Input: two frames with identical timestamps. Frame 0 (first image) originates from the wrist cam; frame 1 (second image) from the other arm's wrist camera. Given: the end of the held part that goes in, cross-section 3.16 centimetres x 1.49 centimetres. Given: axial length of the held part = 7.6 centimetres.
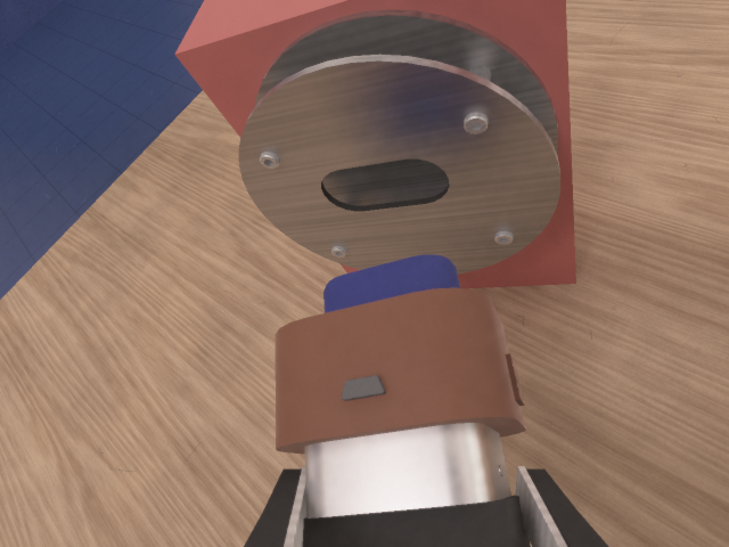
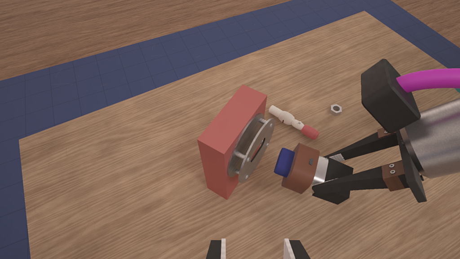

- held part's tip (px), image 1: (387, 277)
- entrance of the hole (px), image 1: (383, 187)
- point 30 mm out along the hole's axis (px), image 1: (364, 293)
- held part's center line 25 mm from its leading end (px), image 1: (400, 385)
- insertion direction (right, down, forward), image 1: [0.15, -0.86, 0.48]
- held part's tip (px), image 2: (278, 159)
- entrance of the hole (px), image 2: (258, 149)
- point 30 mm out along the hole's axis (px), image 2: (282, 162)
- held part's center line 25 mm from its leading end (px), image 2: (300, 168)
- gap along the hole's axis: 23.6 mm
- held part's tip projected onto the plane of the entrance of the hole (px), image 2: (259, 149)
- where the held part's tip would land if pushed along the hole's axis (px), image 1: (400, 197)
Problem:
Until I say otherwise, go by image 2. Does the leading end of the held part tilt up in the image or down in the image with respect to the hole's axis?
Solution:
down
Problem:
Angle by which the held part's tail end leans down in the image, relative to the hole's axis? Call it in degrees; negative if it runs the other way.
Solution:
-6
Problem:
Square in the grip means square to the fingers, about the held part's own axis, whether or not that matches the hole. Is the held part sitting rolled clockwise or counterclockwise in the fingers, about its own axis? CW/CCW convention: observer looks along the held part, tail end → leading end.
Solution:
counterclockwise
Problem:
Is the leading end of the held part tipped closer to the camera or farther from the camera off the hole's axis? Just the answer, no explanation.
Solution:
closer
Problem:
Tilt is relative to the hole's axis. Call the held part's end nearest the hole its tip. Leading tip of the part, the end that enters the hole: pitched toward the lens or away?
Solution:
Toward the lens
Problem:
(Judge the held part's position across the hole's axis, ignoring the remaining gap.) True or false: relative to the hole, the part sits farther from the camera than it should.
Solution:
True
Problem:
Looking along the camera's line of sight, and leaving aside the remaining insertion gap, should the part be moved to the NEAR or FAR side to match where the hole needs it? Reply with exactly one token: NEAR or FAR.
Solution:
NEAR
